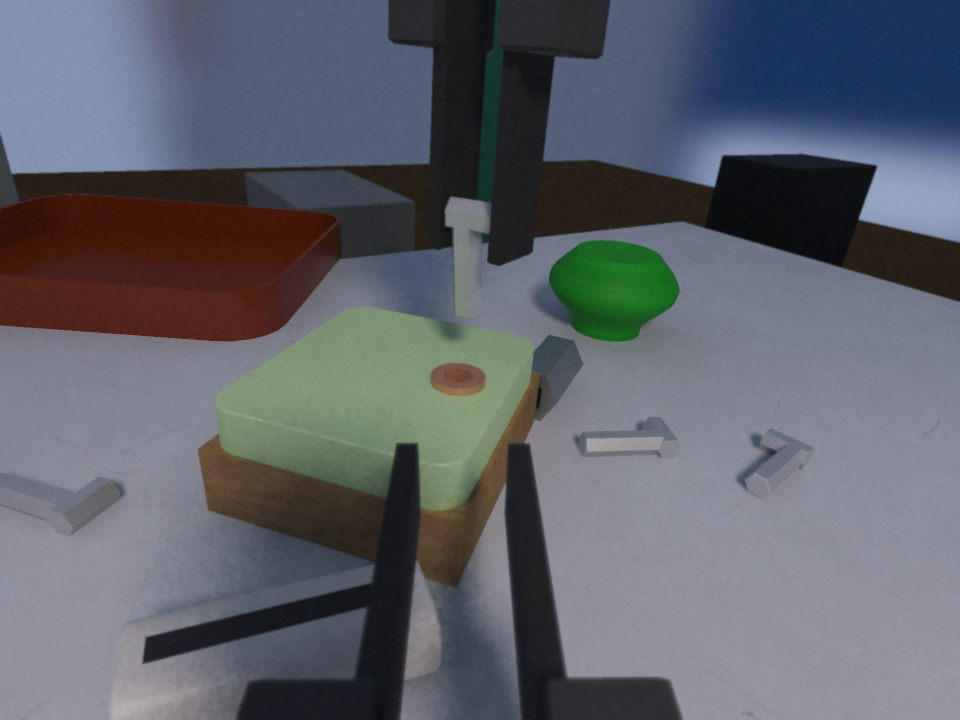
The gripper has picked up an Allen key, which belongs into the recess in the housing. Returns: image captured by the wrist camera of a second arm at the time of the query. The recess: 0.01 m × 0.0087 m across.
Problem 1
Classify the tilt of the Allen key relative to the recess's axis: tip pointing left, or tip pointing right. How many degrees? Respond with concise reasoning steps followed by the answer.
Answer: Tip at (467, 312)
30 mm back along its center line: (466, 223)
If it were straight, that would be at (473, 217)
The difference has a component of 6.5 px left
At about 3.46 px/mm, that's 6.5 / 3.46 = 1.9 mm
Its back end leans asin(1.9 / 30) = 4° that way, so its tip points right
So: Right, 4 degrees

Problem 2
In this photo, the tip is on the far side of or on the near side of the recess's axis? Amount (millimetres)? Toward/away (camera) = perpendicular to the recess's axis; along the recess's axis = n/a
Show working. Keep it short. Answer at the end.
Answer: Tip at (467, 312), recess at (458, 375)
Gap along the axis ≈ 16.8 mm
Pushed straight in, it lands at (464, 359)
Its miss has a component of 15.9 px to the far side
Scale that way ≈ 1.43 px/mm
Offset = 15.9 / 1.43 = 11.1 mm
So: Far side, 11.1 mm

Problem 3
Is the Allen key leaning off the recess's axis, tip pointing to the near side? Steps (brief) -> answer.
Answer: If it were straight, the Allen key would be seen about 68° from end-on
It's seen about 57° from end-on
Its back end leans 68 - 57 = 11° to the near side, so its tip points to the far side
So: No
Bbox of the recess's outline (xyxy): [443, 368, 473, 382]
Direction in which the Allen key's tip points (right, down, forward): [-0.01, 0.79, 0.61]
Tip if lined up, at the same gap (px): (461, 325)
